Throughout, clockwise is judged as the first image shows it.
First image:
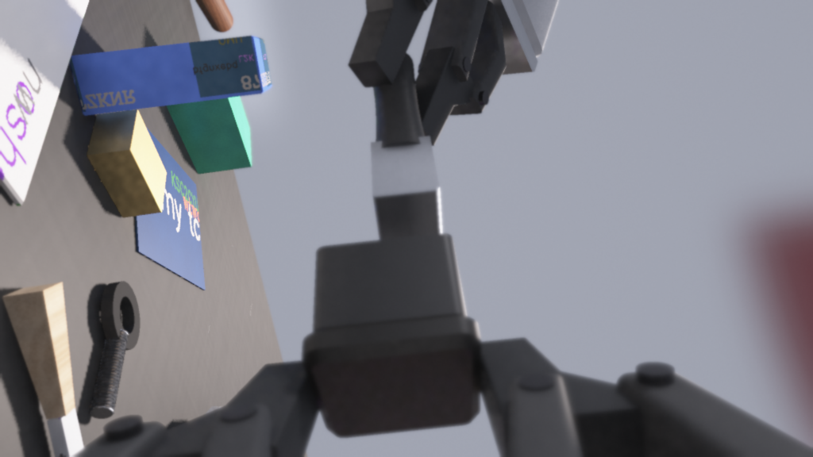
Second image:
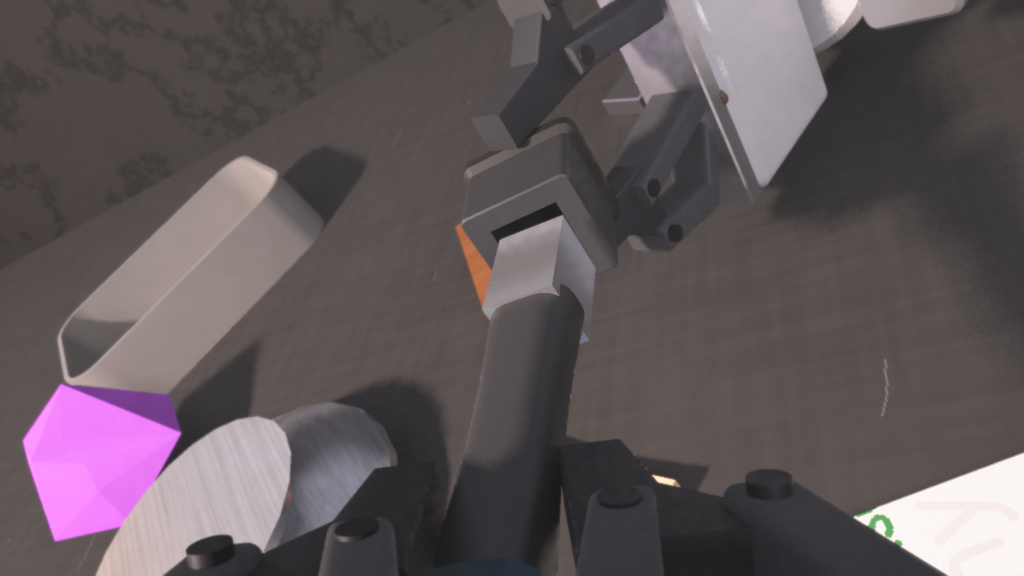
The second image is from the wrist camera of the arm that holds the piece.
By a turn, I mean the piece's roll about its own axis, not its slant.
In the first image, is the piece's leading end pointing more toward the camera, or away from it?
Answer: toward
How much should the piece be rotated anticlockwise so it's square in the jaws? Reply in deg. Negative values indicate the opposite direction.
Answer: 24
